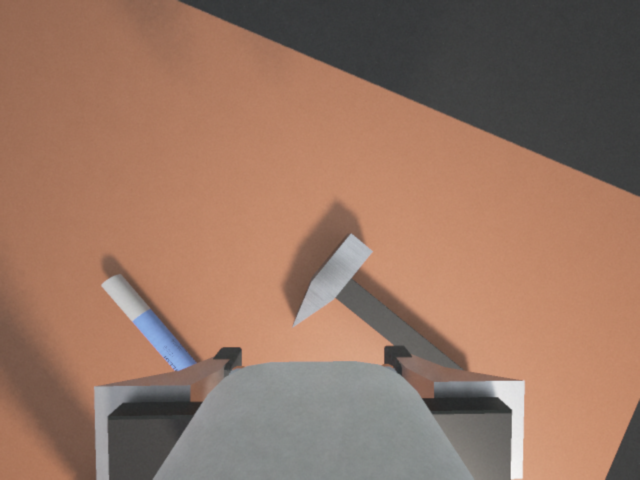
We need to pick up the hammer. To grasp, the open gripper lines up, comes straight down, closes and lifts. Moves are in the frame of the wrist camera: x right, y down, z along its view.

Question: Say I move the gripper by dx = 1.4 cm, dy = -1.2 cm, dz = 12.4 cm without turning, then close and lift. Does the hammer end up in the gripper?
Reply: Yes.
